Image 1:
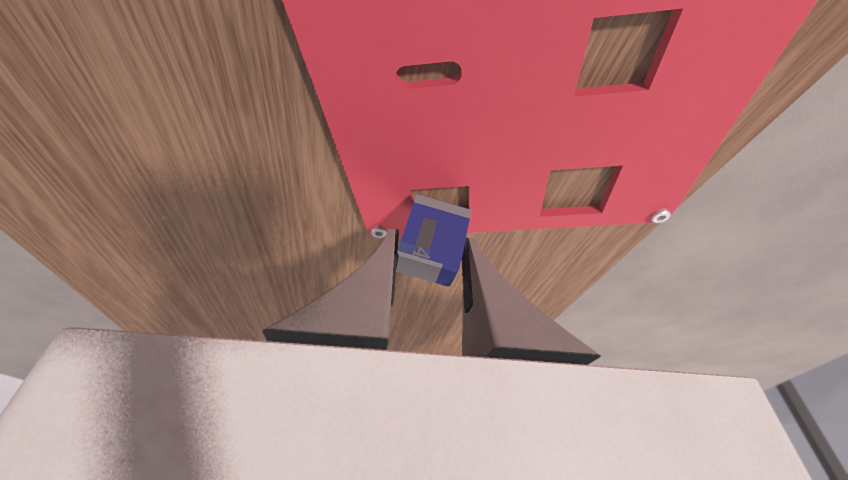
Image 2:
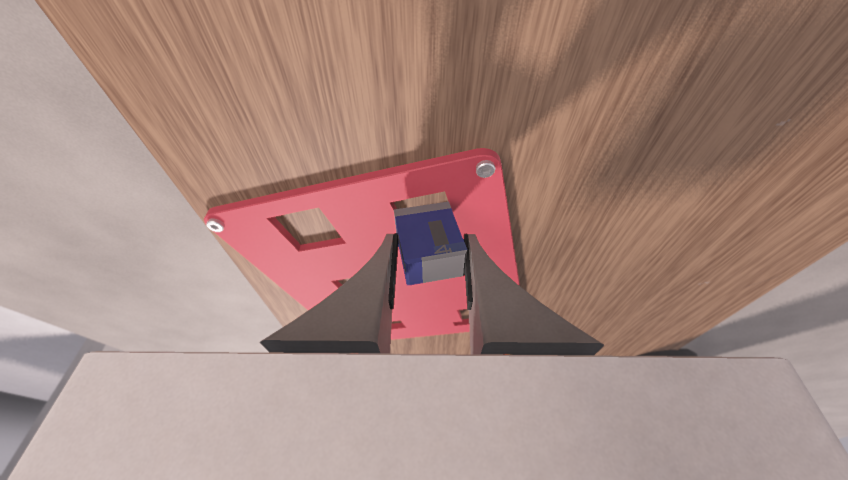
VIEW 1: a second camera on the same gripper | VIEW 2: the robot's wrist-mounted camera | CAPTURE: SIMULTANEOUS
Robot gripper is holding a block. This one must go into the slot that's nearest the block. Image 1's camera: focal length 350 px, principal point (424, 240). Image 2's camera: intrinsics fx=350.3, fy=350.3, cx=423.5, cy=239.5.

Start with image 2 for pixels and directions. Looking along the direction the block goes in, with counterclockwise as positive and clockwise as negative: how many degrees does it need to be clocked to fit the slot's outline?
15°

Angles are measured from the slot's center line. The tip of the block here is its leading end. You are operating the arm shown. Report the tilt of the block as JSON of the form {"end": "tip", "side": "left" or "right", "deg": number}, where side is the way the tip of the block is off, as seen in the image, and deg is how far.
{"end": "tip", "side": "left", "deg": 12}

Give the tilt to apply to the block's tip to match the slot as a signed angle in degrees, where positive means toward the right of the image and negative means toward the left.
+12°

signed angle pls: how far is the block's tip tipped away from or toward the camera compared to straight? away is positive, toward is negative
+6°

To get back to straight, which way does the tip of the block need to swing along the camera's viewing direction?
Toward the camera
